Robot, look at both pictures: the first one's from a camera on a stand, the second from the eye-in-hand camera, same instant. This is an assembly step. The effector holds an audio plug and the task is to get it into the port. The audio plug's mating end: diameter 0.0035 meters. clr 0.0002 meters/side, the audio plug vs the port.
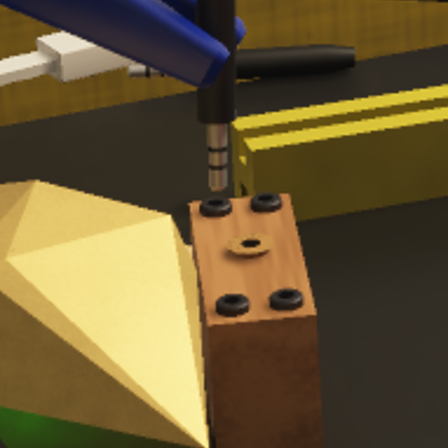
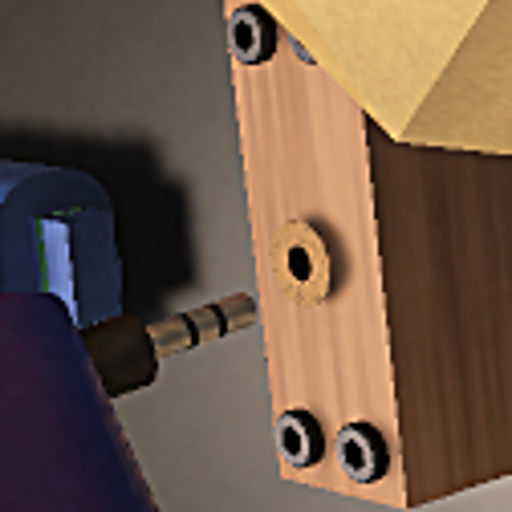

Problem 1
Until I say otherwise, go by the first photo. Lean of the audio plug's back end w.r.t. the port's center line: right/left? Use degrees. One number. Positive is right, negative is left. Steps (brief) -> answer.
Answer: Tip at (217, 188)
30 mm back along its center line: (216, 39)
If it were straight, that would be at (208, 44)
The difference has a component of 7.7 px right
At about 5.31 px/mm, that's 7.7 / 5.31 = 1.5 mm
Its back end leans asin(1.5 / 30) = 3° that way, so its tip points left
=> +3
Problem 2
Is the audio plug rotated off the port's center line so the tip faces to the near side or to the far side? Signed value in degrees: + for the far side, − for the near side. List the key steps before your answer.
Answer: Tip at (217, 188)
30 mm back along its center line: (216, 39)
If it were straight, that would be at (208, 44)
The difference has a component of 5.6 px to the far side
At about 1.92 px/mm, that's 5.6 / 1.92 = 2.9 mm
Its back end leans asin(2.9 / 30) = 6° that way, so its tip points to the near side
=> -6
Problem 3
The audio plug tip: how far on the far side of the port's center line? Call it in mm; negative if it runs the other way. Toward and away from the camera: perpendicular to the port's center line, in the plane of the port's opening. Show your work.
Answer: The first photo: tip at (217, 188), port at (250, 243)
The second photo: tip at (250, 307), port at (300, 263)
Let g be the gap along the axis, d the offset away from the first photo's camera, and s the offset to the right in the first photo
s ≈ -5.7 mm
In the first photo it looks 11.1 mm out along the axis: 0.9 g + 0.43 d = 11.1
In the second photo it looks 3.1 mm across the axis (down is positive): 0.96 d - 0.28 s = 3.1
Solving: g = 11.6 mm, d = 1.6 mm
=> +1.6
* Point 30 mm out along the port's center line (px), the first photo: (242, 101)
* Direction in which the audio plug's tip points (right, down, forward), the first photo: [-0.02, 0.97, 0.23]
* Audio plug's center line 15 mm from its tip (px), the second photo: (127, 352)
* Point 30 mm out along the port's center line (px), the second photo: (65, 322)
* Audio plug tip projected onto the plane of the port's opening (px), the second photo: (337, 284)
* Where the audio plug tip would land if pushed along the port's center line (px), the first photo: (221, 242)
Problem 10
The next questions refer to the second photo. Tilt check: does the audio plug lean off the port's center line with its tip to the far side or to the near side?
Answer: Near side
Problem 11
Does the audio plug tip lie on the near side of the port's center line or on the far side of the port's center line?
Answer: Near side
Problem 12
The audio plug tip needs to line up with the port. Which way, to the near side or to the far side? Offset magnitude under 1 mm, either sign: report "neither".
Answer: Far side
